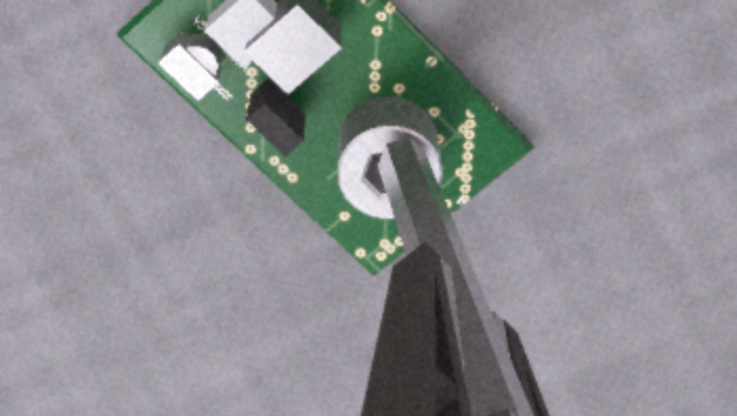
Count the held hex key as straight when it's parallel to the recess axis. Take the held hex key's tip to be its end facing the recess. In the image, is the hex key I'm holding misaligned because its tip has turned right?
No
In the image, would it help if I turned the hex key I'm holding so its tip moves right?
Yes
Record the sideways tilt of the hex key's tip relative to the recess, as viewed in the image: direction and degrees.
Left, 7°
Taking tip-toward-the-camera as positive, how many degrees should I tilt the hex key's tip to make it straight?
4 degrees
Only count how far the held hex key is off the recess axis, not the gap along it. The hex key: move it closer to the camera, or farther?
Farther
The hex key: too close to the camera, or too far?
Too close
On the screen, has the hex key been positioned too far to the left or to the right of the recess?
It has been positioned too far to the right.
